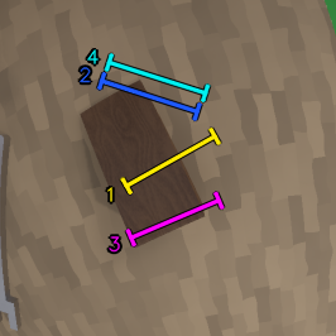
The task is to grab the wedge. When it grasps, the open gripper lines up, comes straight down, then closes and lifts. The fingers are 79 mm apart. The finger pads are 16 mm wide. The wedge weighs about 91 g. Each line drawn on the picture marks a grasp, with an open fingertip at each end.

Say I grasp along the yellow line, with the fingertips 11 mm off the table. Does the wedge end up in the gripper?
No
